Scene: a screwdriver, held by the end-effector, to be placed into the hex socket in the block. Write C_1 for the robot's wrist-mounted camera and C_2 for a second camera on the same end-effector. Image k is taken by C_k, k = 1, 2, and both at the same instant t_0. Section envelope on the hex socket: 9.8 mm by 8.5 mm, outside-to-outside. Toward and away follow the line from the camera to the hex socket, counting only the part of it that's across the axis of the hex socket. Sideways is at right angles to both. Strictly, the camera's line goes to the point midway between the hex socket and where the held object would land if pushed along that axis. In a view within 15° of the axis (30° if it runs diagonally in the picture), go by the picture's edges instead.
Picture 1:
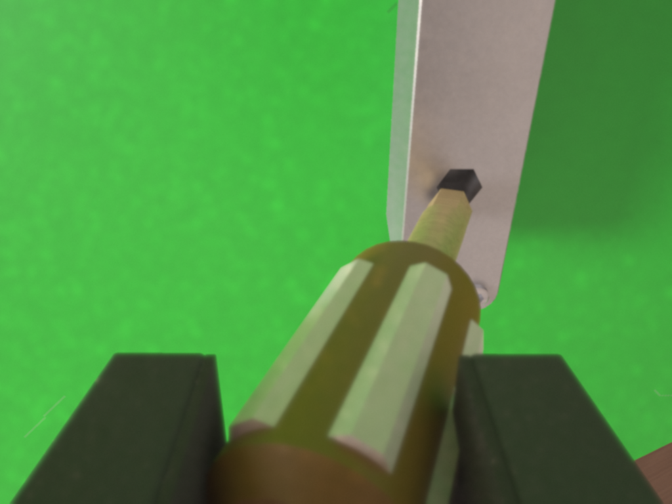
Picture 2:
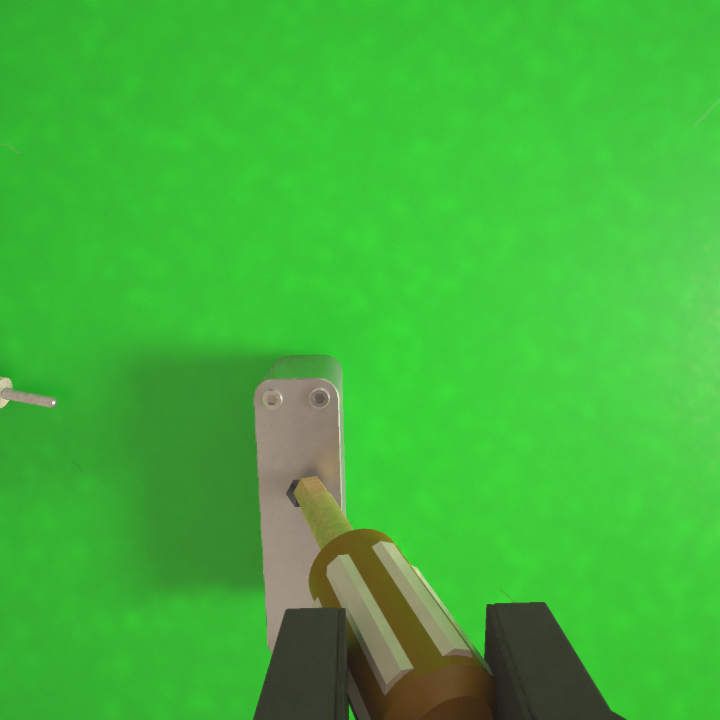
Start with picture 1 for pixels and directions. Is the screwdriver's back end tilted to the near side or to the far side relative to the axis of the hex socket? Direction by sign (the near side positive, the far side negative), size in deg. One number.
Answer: 13
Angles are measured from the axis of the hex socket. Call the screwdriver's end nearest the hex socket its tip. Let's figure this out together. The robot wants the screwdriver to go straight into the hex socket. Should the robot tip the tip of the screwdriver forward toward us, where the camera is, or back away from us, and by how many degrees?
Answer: Forward toward us, 13 degrees.
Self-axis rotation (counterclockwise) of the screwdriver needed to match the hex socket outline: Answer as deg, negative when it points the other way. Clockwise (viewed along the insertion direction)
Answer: 0
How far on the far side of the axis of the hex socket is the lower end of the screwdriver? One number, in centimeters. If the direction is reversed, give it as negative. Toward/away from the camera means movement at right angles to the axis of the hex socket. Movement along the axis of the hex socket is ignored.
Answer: 0.16
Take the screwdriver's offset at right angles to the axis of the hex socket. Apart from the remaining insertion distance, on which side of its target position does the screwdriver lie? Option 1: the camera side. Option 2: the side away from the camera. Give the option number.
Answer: 2
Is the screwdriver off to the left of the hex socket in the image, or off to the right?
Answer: It's off to the left.
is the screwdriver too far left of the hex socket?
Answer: yes
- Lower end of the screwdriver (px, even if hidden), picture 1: [450, 206]
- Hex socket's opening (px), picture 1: [459, 187]
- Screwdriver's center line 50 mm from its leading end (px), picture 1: [391, 342]
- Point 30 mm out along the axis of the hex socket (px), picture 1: [491, 268]
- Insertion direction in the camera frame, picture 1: [0.00, -0.55, 0.84]
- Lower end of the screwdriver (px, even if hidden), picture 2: [308, 489]
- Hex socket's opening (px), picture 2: [302, 493]
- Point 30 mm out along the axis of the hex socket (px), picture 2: [291, 544]
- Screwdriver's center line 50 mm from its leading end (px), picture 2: [371, 600]
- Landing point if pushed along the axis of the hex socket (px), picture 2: [309, 484]
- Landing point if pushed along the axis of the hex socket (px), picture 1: [447, 198]
